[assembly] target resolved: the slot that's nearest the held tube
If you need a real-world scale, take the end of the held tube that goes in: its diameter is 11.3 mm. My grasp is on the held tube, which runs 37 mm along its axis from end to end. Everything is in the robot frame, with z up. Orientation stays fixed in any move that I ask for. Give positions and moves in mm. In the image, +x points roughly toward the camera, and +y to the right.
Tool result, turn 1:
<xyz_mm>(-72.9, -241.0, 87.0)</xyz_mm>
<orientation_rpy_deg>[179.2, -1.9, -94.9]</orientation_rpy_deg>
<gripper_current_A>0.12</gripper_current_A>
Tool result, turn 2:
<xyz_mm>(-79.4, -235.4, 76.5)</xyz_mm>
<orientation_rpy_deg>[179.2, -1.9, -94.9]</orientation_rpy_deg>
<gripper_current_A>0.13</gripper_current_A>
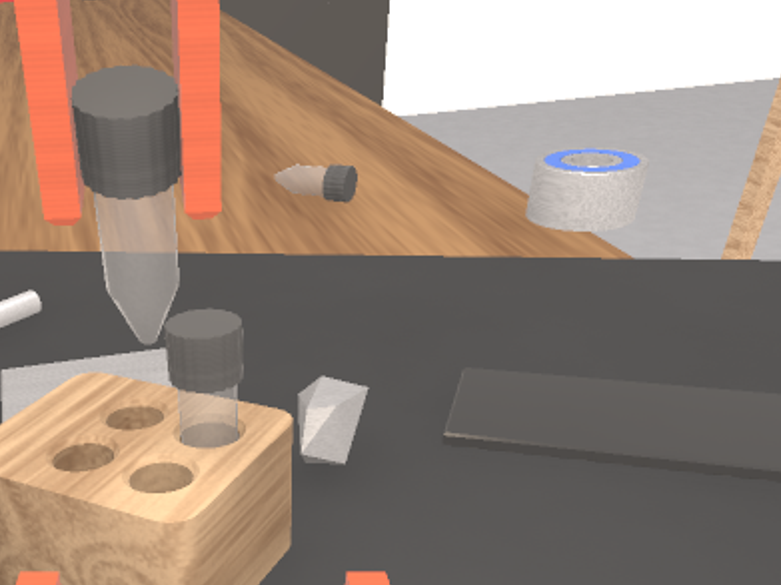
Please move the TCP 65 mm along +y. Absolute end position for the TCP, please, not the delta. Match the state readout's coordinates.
(-79.4, -170.4, 76.5)
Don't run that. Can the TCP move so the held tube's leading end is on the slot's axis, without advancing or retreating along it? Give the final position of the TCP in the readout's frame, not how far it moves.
(-79.4, -235.6, 76.5)
